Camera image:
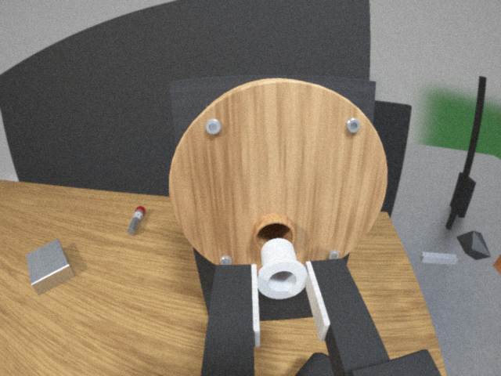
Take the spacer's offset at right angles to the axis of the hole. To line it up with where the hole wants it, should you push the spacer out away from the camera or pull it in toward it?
Push out
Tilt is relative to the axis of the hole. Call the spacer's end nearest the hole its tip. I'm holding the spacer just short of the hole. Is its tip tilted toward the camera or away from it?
Away from the camera.
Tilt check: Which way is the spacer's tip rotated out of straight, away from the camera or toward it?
The tip is rotated 4° away from the camera.
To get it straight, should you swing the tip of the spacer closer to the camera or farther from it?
closer
